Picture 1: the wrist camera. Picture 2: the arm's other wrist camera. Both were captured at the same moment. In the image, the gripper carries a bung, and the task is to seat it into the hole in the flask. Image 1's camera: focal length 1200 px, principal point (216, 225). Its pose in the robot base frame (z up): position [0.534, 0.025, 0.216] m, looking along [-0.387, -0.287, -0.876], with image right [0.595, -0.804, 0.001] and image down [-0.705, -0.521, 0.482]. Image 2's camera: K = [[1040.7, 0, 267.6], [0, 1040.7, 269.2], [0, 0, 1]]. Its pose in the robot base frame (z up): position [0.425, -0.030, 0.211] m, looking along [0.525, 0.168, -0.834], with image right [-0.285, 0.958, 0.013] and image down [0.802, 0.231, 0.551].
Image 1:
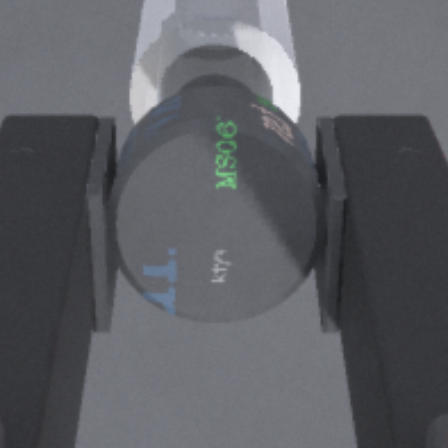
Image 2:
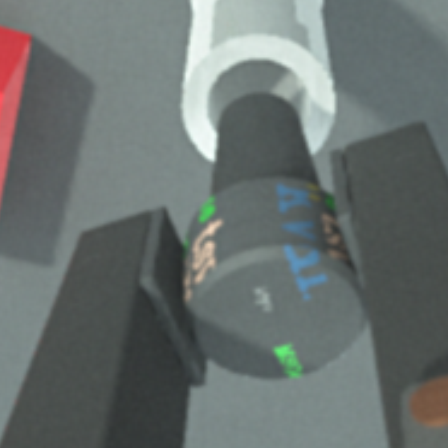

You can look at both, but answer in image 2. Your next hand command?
Swing the bung's tail end 3° left and 8° closer to the camera, pivoting on its leading end. Then guide it straight in.
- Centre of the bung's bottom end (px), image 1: (214, 120)
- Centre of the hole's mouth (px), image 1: (215, 99)
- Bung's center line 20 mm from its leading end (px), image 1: (215, 168)
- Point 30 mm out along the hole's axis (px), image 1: (215, 209)
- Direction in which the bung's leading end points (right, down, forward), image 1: [0.00, -0.34, 0.94]
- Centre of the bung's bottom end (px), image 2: (259, 128)
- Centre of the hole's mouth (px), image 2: (258, 107)
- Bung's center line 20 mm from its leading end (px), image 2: (268, 218)
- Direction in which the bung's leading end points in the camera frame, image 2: [-0.06, -0.67, 0.74]
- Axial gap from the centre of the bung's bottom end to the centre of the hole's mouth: 7 mm
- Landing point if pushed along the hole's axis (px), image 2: (259, 108)
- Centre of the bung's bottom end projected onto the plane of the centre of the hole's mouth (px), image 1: (214, 99)
